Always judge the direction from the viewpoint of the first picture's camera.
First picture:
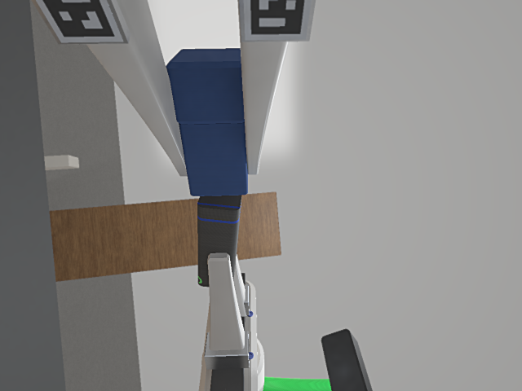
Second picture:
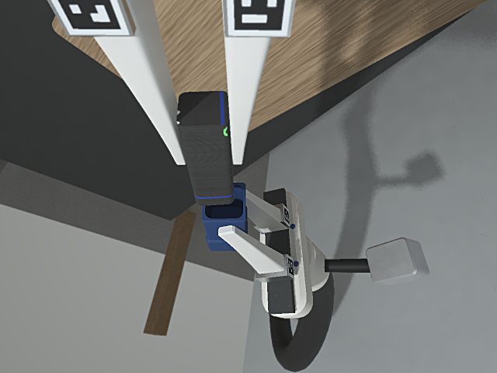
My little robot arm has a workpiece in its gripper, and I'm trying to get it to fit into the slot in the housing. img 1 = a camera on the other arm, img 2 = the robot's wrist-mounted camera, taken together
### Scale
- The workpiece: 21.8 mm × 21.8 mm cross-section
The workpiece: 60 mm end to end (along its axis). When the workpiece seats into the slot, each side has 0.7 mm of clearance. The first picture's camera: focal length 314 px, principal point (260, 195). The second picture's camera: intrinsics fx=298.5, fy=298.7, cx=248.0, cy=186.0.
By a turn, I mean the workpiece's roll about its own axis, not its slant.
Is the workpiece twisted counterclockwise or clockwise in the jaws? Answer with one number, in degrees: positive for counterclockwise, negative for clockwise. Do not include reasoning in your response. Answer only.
-3
